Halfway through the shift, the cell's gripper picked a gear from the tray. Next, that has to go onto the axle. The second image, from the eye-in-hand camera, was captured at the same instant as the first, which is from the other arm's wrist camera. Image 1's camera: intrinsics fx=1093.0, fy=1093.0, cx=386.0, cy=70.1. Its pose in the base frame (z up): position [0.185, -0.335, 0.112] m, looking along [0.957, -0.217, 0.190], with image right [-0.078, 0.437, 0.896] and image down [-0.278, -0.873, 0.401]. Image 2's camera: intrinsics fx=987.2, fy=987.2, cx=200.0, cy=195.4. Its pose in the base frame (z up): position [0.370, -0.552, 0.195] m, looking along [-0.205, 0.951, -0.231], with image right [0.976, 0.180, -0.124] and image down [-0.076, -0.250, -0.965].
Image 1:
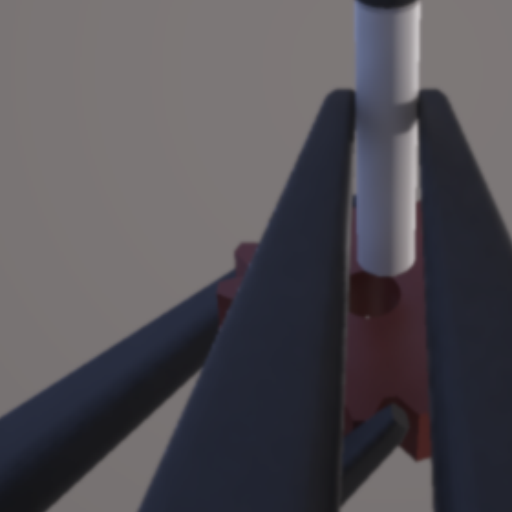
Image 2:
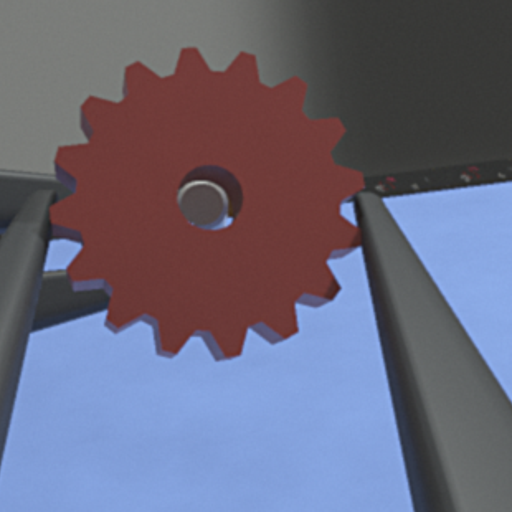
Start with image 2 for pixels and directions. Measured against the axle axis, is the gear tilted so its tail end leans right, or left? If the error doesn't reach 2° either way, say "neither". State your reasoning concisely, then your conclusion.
Leading end at [201, 211]
10 mm back along its center line: [209, 198]
If it were straight, that would be at [201, 197]
The difference has a component of 8.0 px right
At about 6.72 px/mm, that's 8.0 / 6.72 = 1.2 mm
Its tail end leans asin(1.2 / 10) = 7° that way, so its leading end points left
So: right
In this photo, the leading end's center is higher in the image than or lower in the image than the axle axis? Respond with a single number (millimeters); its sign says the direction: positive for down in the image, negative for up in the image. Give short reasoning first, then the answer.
Leading end at [201, 211], axle at [201, 204]
Gap along the axis ≈ 6.0 mm
Pushed straight on, it lands at [201, 219]
Its miss has a component of 15.0 px down in the image
Scale that way ≈ 5.94 px/mm
Offset = 15.0 / 5.94 = 2.5 mm
So: +2.5
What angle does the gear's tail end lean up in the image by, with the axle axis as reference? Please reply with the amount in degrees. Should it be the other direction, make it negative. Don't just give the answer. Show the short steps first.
Leading end at [201, 211]
10 mm back along its center line: [209, 198]
If it were straight, that would be at [201, 197]
The difference has a component of 0.2 px down in the image
At about 6.56 px/mm, that's 0.2 / 6.56 = 0.0 mm
Its tail end leans asin(0.0 / 10) = 0° that way
So: 0
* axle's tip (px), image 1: [385, 261]
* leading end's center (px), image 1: [369, 293]
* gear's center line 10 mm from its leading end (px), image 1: [368, 336]
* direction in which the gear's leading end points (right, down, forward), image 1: [0.02, -0.82, -0.58]
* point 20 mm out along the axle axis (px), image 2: [201, 174]
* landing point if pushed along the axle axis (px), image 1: [369, 262]
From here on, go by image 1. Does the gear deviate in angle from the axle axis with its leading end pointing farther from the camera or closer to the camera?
closer
